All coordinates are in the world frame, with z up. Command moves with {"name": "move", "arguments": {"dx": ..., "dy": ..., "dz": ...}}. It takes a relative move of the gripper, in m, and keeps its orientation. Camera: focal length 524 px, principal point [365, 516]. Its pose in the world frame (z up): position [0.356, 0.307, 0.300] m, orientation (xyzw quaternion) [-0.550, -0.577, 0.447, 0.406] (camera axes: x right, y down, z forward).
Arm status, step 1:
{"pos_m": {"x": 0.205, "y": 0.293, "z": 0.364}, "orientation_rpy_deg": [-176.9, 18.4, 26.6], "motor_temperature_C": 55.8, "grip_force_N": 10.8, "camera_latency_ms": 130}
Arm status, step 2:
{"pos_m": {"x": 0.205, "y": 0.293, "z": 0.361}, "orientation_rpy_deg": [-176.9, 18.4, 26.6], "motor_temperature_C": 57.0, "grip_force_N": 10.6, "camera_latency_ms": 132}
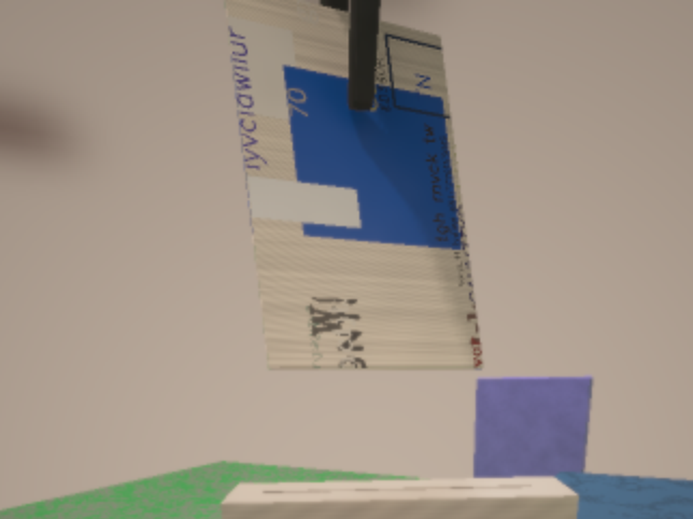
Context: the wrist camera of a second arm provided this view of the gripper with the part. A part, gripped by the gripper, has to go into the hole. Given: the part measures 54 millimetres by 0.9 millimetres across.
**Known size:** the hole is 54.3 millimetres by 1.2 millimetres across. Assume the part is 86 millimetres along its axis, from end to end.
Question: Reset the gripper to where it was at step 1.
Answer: {"name": "move", "arguments": {"dx": 0.000, "dy": 0.000, "dz": 0.003}}
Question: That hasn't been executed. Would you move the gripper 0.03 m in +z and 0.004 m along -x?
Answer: {"name": "move", "arguments": {"dx": -0.004, "dy": 0.000, "dz": 0.030}}
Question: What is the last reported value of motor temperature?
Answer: 57.0 C
